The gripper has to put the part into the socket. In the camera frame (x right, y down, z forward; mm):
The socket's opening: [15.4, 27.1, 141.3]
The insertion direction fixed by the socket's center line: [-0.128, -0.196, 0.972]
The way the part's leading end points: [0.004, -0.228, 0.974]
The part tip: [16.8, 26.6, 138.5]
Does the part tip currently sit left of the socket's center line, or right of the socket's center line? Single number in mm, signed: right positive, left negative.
1
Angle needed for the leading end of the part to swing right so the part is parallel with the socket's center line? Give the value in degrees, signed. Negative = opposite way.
-8
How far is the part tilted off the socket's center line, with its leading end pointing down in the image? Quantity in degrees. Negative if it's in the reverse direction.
-2
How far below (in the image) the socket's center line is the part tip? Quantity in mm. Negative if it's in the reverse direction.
-1
